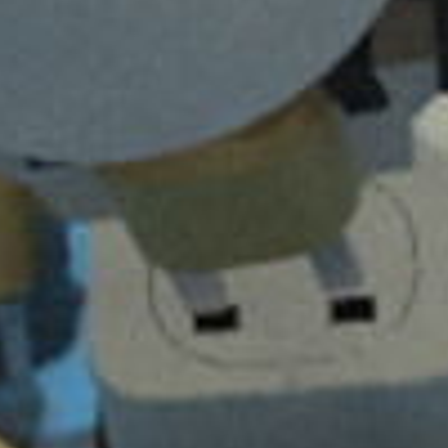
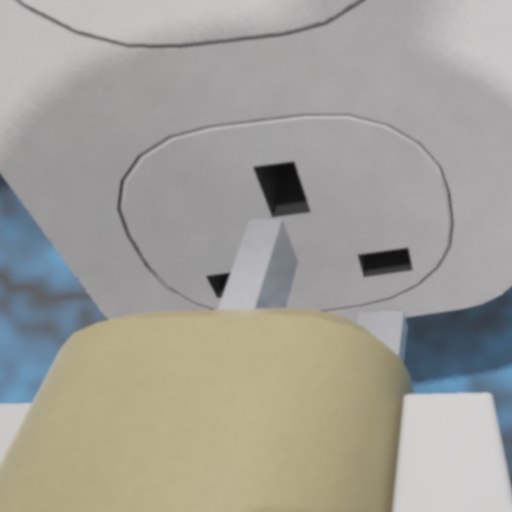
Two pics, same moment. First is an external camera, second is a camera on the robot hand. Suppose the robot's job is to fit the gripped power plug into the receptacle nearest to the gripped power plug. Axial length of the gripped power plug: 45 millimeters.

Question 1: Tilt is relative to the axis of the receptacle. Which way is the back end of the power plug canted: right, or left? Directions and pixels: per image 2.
It's canted left.
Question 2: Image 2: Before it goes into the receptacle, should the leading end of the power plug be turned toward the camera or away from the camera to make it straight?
away
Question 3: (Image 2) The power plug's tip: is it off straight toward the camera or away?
Toward, by 2.9°.
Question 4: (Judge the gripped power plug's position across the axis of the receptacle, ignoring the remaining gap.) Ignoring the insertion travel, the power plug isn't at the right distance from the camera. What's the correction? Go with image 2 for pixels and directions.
Bring it closer to the camera.
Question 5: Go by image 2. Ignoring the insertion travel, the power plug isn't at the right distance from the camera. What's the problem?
It's too far from the camera.
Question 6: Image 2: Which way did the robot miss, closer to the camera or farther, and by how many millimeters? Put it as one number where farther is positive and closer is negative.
+1.1 mm
